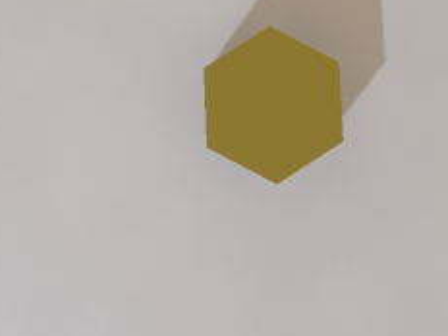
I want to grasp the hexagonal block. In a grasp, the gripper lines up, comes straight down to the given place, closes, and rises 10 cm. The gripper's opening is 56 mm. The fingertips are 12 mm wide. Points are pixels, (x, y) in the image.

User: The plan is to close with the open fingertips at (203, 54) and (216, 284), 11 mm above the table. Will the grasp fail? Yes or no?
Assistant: Yes
